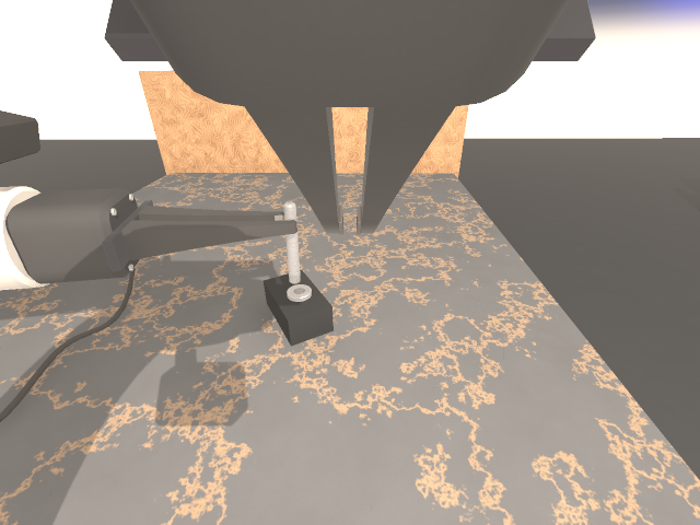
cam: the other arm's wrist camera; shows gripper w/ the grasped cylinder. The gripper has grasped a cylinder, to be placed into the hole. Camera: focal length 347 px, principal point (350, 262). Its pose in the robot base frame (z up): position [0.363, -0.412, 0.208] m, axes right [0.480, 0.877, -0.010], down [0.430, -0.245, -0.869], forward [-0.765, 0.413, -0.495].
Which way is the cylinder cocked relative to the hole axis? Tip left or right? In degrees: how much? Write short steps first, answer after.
Tip at (295, 282)
50 mm back along its center line: (291, 229)
If it were straight, that would be at (289, 230)
The difference has a component of 1.9 px right
At about 1.25 px/mm, that's 1.9 / 1.25 = 1.5 mm
Its top leans asin(1.5 / 50) = 2° that way, so its tip points left
Final answer: left, 2°
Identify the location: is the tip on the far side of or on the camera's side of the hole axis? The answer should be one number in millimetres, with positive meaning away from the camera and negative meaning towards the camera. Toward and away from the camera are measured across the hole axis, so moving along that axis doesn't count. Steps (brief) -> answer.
Tip at (295, 282), hole at (299, 290)
Gap along the axis ≈ 10.4 mm
Pushed straight in, it lands at (296, 292)
Its miss has a component of 0.8 px towards the camera
Scale that way ≈ 0.62 px/mm
Offset = 0.8 / 0.62 = 1.3 mm
Final answer: -1.3
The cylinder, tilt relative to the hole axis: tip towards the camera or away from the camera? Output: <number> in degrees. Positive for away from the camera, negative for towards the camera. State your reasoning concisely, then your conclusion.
If it were straight, the cylinder would be seen about 58° from end-on
It's seen about 60° from end-on
Its top leans 60 - 58 = 2° away from the camera, so its tip points towards the camera
Final answer: -2
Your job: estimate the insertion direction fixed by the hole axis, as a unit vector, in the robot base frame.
[0.00, 0.00, -1.00]
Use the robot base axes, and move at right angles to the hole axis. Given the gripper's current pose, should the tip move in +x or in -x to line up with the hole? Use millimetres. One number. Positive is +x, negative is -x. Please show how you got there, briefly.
Move right ≈ 2.9 mm, along [0.31, 0.95, 0.00]
Move away from the camera ≈ 1.3 mm, along [-0.95, 0.31, 0.00]
x: 2.9 × 0.31 + 1.3 × -0.95 = -0.3 mm
Final answer: -0.3
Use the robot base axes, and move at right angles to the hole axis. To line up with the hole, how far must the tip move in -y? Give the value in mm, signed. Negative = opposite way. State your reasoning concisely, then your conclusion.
Move right ≈ 2.9 mm, along [0.31, 0.95, 0.00]
Move away from the camera ≈ 1.3 mm, along [-0.95, 0.31, 0.00]
y: 2.9 × 0.95 + 1.3 × 0.31 = 3.2 mm
Final answer: -3.2
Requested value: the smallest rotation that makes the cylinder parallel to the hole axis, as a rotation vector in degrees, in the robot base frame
[2, 1, 0]
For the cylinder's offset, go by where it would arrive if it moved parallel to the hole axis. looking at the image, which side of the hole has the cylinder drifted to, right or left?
left
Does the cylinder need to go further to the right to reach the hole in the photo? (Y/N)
Y
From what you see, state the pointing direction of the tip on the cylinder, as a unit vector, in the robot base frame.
[0.02, -0.04, -1.00]
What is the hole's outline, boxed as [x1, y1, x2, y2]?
[293, 287, 304, 294]
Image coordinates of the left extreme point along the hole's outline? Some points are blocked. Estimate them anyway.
(293, 291)
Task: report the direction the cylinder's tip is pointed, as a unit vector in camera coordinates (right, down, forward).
[-0.01, 0.89, 0.46]
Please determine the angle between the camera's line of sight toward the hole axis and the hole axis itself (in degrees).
56°
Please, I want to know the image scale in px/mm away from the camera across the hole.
0.6
